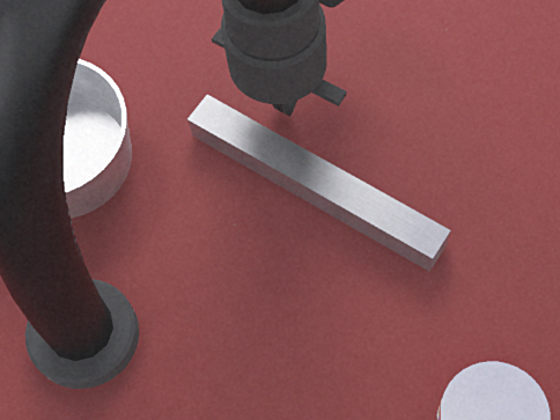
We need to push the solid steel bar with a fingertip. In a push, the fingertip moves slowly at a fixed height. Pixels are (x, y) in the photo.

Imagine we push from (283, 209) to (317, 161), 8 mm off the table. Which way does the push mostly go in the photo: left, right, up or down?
up

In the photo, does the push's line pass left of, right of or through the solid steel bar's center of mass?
Left of it

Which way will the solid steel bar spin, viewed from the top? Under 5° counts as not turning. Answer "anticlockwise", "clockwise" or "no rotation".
clockwise
